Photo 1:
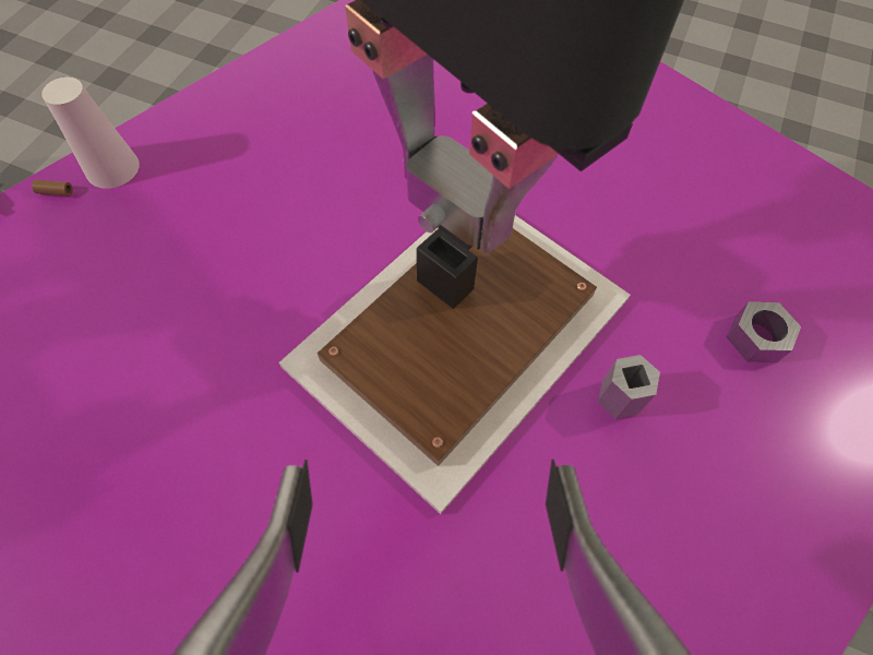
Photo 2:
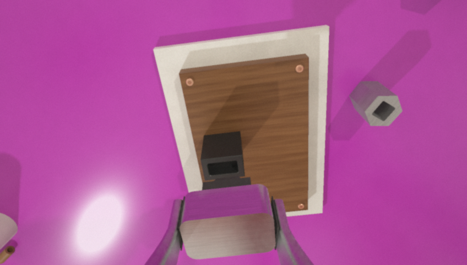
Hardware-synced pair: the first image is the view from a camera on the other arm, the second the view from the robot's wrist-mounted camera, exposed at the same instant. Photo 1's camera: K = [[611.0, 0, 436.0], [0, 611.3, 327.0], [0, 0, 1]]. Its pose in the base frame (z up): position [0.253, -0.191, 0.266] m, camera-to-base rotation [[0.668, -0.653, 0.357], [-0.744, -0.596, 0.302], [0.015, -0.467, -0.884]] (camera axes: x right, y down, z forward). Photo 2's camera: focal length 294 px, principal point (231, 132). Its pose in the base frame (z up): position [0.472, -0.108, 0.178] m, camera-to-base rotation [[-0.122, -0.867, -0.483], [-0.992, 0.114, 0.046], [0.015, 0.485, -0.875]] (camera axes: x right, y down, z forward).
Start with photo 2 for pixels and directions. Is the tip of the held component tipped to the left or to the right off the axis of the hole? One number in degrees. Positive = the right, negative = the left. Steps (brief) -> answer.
Tip at (227, 181)
30 mm back along its center line: (228, 224)
If it were straight, that would be at (228, 224)
The difference has a component of 0.4 px to the right
At about 2.3 px/mm, that's 0.4 / 2.3 = 0.2 mm
Its rear end leans asin(0.2 / 30) = 0° that way
=> 0
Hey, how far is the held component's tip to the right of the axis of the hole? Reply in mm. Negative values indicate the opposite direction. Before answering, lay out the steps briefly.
Tip at (227, 181), hole at (223, 168)
Gap along the axis ≈ 13.8 mm
Pushed straight in, it lands at (227, 165)
Its miss has a component of 4.6 px to the right
Scale that way ≈ 1.77 px/mm
Offset = 4.6 / 1.77 = 2.6 mm
=> 2.6
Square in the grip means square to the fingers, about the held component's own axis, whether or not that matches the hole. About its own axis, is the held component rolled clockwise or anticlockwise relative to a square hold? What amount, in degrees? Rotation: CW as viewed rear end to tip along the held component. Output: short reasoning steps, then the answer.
Across its tip, its midline runs from (216, 182) to (238, 179)
Square in the fingers, that would run from (216, 181) to (238, 181)
So it's rolled about 8° anticlockwise
=> 8° anticlockwise
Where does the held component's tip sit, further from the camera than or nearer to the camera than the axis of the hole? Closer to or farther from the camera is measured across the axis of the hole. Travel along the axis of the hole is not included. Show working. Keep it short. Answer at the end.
Photo 2: tip at (227, 181), hole at (223, 168)
Photo 1: tip at (455, 234), hole at (447, 252)
Let g be the gap along the axis, d the offset away from photo 2's camera, and s the offset to the right in photo 2
s ≈ 2.6 mm
In photo 2 it looks 6.5 mm out along the axis: 0.59 g + 0.81 d - 0.01 s = 6.5
In photo 1 it looks 7.5 mm out along the axis: 0.57 g - 0.56 d - 0.6 s = 7.5
Solving: g = 13.9 mm, d = -2.1 mm
=> nearer
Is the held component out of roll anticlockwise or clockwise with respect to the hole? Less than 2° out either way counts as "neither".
neither
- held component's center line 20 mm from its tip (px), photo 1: (457, 204)
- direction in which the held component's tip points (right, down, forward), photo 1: [-0.02, 0.46, 0.89]
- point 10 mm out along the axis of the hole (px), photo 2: (222, 179)
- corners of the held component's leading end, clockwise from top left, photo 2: (216, 178), (238, 176), (239, 183), (217, 185)
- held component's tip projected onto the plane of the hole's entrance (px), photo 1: (454, 253)
